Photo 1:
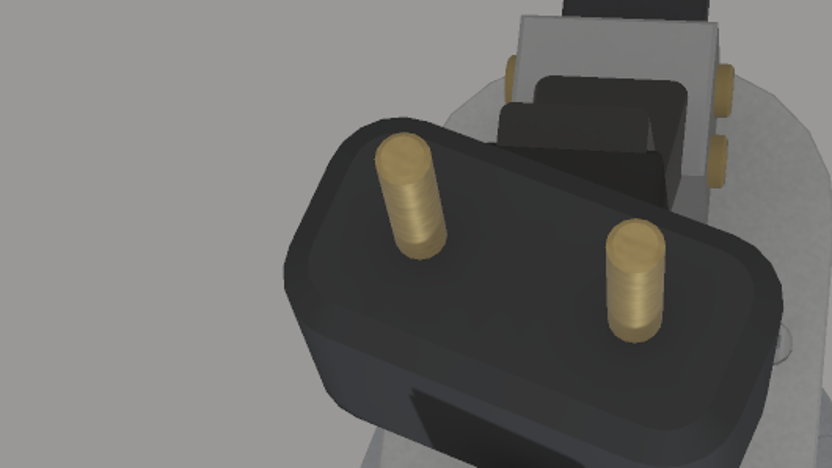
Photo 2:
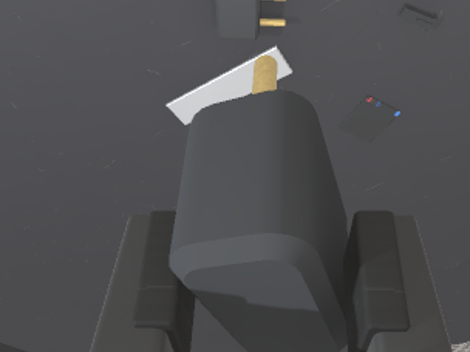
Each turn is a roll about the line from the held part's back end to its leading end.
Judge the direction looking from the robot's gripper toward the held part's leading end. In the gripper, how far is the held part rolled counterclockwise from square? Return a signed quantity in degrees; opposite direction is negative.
+17.3
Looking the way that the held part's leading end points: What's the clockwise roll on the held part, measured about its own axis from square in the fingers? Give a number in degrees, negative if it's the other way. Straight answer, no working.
-17.3
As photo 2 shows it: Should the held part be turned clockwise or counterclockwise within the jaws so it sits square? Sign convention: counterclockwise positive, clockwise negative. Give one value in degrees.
-17.3
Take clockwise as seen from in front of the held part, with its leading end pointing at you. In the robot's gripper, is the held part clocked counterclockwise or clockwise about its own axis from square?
clockwise
